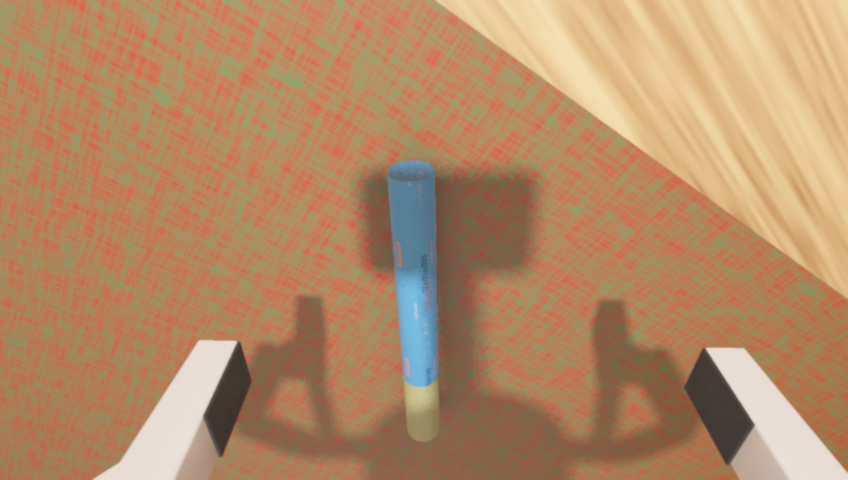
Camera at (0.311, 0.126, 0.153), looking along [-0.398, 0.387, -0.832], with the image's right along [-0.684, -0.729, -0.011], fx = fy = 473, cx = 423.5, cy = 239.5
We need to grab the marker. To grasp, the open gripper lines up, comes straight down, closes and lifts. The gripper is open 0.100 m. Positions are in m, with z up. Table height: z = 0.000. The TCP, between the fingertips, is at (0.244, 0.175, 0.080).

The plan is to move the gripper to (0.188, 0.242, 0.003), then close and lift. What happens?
It's held firmly, and lifts cleanly.

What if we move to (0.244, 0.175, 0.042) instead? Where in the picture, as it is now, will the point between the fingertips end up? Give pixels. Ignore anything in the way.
(460, 264)

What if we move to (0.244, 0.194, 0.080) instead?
(409, 401)

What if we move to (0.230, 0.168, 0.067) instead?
(524, 340)

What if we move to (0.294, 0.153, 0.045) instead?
(391, 89)
